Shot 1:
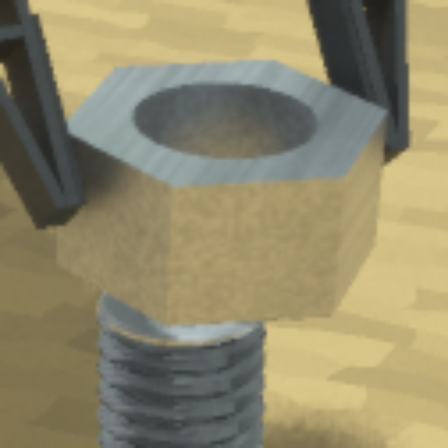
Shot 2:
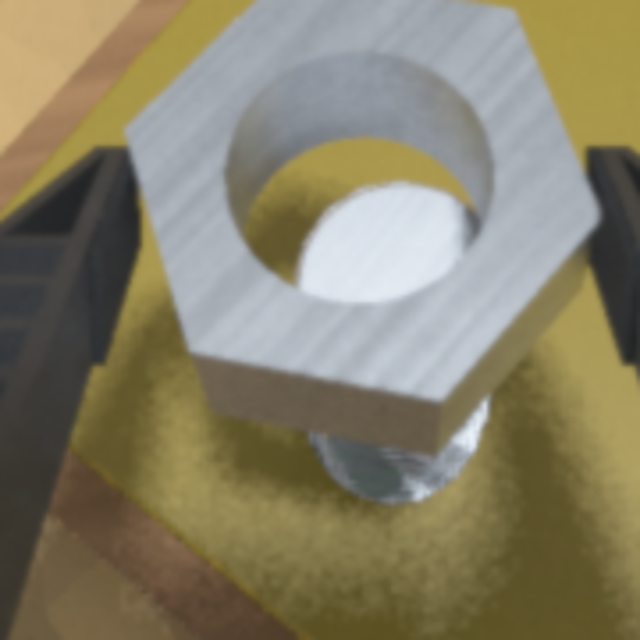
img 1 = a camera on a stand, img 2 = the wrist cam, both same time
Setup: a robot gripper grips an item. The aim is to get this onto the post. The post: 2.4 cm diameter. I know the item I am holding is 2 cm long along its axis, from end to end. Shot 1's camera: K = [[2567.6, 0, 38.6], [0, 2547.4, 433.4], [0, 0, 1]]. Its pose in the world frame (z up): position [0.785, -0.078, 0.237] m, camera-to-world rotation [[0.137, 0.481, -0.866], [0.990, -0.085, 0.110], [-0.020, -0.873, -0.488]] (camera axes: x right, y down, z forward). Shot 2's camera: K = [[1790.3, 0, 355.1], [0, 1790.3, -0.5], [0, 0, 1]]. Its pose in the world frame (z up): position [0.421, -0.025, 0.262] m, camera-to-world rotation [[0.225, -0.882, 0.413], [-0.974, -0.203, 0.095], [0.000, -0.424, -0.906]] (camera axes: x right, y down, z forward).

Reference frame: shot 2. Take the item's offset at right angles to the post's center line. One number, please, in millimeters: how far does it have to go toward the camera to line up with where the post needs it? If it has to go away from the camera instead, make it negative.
+1.6 mm
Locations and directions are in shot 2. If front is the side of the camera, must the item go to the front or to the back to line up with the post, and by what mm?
To the front, 1.6 mm.
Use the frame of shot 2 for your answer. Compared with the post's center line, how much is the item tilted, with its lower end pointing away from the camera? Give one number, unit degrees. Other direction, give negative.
-3
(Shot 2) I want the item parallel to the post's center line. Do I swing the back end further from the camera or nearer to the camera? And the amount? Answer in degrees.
nearer, 3°
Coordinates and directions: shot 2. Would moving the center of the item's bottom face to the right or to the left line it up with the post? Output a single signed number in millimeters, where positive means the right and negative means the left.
4.5
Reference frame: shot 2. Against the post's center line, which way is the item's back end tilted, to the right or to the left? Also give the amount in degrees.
left, 1°
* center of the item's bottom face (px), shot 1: [217, 256]
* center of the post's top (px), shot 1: [182, 299]
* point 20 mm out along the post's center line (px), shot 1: [183, 165]
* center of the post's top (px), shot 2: [405, 285]
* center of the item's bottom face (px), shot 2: [363, 249]
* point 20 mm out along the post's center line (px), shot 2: [410, 225]
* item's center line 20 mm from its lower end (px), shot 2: [359, 174]
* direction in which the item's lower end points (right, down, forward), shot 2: [0.02, 0.47, 0.88]
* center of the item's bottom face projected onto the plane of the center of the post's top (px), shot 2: [363, 268]
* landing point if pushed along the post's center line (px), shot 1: [216, 299]
